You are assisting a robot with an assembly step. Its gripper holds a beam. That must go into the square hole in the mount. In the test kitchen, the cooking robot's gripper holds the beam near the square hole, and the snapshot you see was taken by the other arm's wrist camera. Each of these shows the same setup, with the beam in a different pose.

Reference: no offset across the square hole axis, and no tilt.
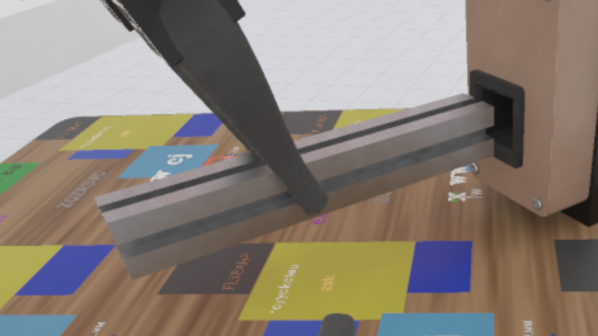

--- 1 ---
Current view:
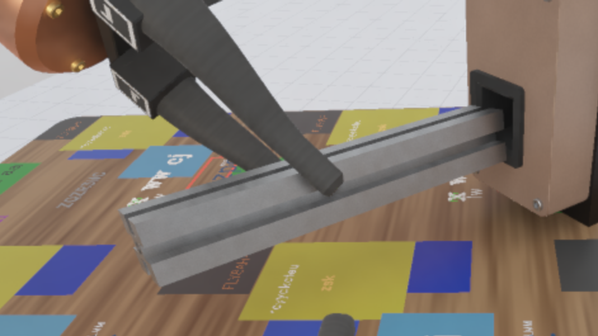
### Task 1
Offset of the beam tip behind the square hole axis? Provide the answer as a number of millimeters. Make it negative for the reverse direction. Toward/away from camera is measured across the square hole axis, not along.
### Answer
2
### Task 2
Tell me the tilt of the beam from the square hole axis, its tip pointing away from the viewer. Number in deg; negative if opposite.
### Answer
4.7
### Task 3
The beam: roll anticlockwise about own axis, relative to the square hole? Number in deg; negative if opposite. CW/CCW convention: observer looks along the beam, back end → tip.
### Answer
9.4

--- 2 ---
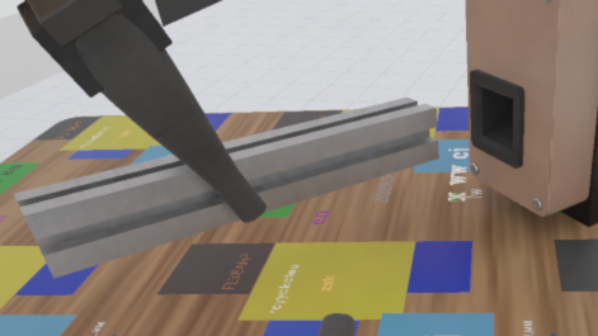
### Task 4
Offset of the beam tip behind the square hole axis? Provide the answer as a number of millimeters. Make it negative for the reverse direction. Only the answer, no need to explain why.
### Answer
10
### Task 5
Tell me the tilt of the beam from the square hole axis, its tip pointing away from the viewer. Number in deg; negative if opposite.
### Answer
3.5
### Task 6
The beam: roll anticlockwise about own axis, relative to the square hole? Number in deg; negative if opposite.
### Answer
3.1

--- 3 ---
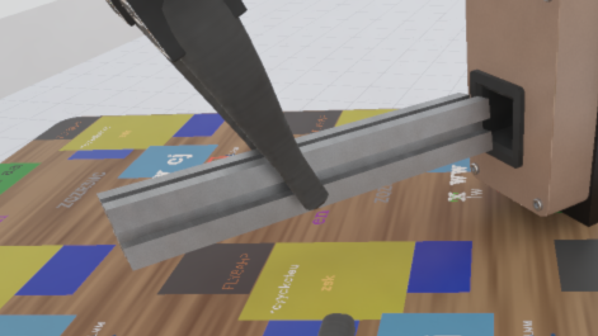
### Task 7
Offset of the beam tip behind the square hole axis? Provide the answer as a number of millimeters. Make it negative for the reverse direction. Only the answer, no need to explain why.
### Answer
3
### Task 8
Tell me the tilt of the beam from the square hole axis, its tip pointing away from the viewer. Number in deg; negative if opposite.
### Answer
0.2
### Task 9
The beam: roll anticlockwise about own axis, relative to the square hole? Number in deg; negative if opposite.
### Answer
7.6

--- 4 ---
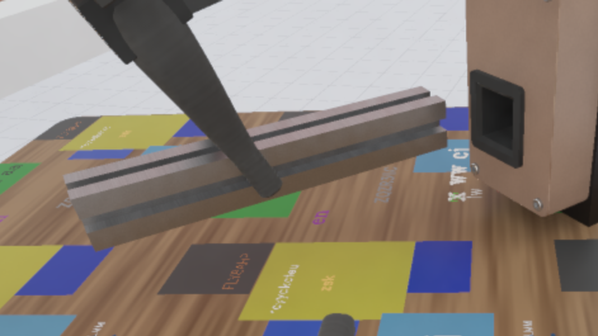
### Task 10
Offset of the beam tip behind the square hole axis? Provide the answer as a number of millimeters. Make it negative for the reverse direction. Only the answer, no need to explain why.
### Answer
22
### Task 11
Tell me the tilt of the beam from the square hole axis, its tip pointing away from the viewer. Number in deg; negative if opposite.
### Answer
-2.8
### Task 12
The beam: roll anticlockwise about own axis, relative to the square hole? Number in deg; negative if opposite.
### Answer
-2.0
